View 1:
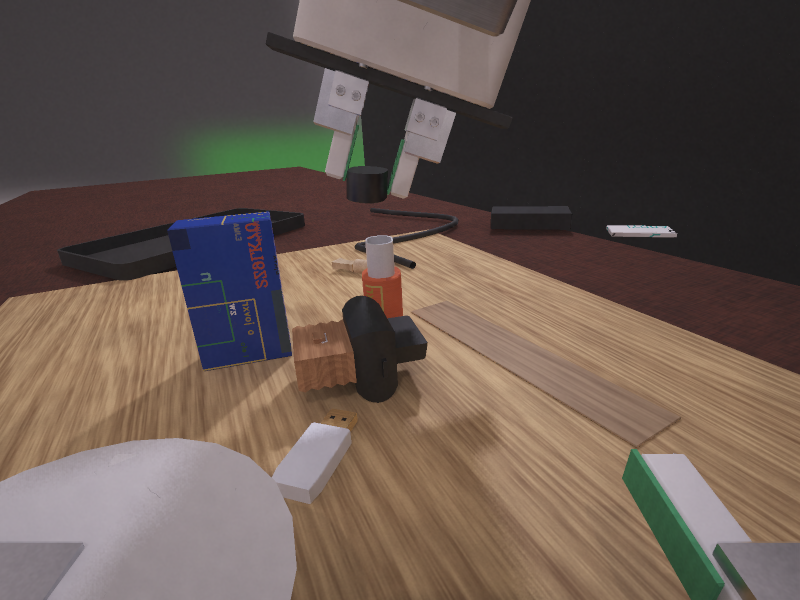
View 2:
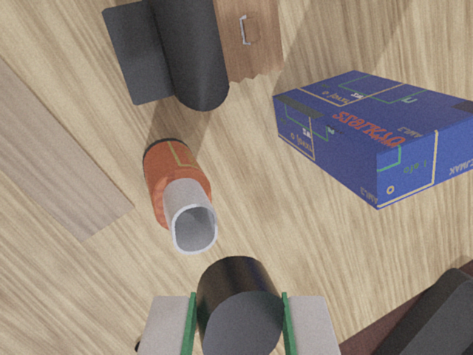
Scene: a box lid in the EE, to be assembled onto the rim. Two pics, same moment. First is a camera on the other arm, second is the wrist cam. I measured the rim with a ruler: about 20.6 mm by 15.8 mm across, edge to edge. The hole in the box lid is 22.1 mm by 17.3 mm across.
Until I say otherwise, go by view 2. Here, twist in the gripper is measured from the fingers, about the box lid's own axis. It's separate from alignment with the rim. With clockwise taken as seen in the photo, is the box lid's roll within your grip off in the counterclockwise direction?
No
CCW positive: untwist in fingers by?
+13°
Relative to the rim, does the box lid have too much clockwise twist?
Yes.
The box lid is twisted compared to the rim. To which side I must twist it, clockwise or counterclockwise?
Counterclockwise
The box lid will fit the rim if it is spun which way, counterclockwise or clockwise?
counterclockwise
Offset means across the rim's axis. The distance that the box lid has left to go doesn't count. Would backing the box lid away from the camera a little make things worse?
Yes
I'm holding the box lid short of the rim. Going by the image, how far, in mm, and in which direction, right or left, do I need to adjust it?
2.4 mm, left
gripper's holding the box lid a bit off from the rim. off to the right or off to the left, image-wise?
to the right
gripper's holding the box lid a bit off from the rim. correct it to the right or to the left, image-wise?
to the left
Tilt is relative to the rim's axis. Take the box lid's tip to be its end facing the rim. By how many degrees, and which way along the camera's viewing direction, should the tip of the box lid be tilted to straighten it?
5° toward the camera
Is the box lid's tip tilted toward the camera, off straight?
No.
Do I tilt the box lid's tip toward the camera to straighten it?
Yes.
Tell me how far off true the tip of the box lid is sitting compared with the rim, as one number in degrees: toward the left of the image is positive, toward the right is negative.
-4°
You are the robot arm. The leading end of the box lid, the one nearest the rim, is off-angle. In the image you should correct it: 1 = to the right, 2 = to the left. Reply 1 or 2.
2
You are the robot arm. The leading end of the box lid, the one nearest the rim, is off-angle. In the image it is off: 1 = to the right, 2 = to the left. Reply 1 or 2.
1
